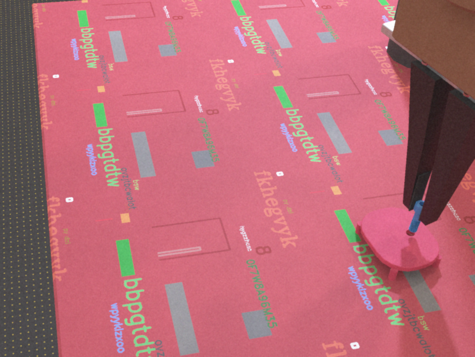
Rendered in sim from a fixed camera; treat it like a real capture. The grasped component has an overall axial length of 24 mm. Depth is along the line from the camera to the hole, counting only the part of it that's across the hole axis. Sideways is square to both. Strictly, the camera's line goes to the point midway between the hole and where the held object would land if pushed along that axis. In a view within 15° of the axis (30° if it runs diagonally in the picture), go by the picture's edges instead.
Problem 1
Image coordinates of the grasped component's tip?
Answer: [412, 229]
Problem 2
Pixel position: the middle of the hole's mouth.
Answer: [410, 232]
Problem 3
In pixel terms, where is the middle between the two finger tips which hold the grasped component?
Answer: [419, 213]
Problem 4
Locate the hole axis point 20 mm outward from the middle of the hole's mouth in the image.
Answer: [417, 212]
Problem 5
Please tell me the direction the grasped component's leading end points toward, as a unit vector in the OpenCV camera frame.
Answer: [-0.13, 0.77, 0.62]
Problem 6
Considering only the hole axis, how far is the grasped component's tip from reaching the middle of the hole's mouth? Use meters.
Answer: 0.0050 m
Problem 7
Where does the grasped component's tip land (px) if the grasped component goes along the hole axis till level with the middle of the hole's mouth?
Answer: [411, 234]
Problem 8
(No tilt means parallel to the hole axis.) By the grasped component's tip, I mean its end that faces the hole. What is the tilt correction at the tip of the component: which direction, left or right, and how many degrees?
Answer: Right, 3°
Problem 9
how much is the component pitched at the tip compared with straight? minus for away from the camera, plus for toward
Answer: +5°
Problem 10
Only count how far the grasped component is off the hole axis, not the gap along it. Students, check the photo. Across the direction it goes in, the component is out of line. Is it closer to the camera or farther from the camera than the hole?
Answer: Closer
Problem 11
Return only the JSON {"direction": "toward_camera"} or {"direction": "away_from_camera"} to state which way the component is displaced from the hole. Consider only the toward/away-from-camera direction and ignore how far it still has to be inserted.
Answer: {"direction": "toward_camera"}
